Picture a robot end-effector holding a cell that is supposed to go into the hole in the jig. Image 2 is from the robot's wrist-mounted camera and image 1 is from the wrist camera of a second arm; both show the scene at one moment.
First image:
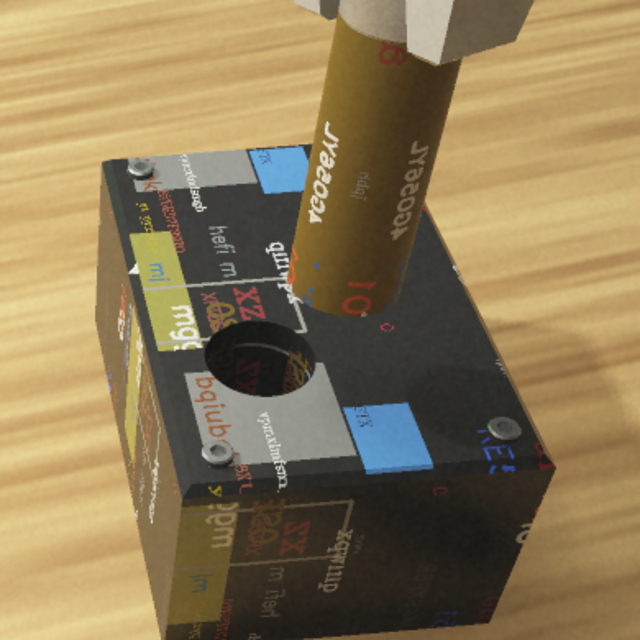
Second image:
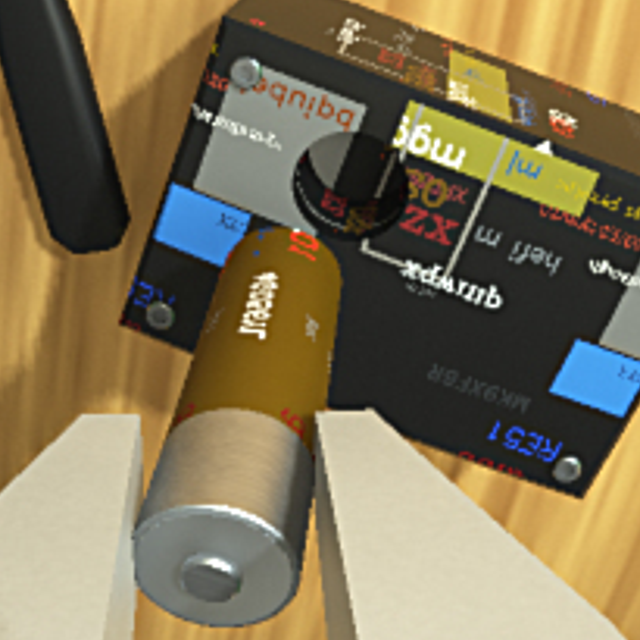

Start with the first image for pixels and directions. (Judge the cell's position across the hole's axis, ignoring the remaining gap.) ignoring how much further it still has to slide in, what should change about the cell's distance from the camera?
make it farther
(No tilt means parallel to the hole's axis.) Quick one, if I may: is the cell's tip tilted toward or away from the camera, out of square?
Toward
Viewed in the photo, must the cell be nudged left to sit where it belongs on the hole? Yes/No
Yes
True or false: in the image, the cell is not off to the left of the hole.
True
